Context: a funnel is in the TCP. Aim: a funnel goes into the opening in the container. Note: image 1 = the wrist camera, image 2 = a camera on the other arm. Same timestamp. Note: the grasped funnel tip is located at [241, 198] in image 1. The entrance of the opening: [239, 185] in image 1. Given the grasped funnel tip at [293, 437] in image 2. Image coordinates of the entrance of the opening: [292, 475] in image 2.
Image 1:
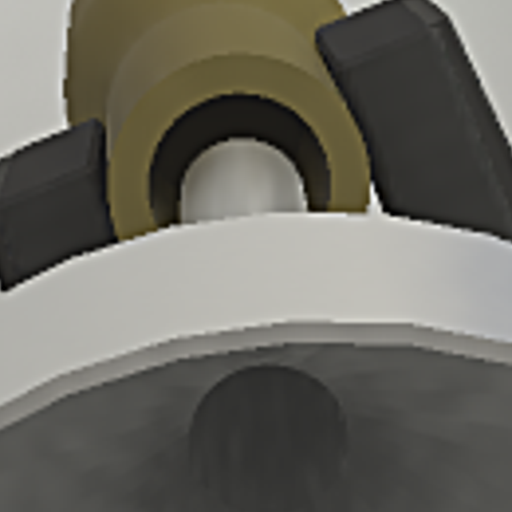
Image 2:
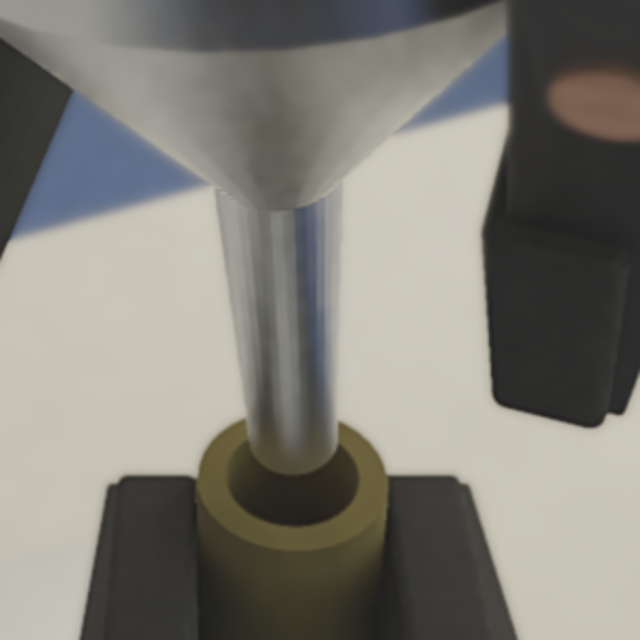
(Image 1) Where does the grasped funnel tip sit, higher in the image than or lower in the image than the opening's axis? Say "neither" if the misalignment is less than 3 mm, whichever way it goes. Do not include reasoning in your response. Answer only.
neither
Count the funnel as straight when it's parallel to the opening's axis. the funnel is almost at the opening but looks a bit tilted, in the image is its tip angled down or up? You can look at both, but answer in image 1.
its tip is angled up.
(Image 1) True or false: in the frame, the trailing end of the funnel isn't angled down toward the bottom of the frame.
False
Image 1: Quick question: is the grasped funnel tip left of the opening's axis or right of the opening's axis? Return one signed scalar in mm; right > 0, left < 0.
0
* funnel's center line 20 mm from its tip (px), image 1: [256, 333]
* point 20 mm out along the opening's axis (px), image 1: [257, 257]
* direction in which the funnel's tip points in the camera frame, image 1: [-0.02, -0.15, 0.99]
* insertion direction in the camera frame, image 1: [-0.03, 0.02, 1.00]
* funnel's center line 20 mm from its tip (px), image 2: [284, 282]
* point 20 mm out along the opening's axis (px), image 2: [299, 301]
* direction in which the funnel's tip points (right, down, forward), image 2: [0.07, 0.76, 0.65]
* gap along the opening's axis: 5 mm
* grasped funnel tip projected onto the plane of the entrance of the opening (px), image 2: [291, 474]
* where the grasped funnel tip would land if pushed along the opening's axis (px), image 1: [238, 183]
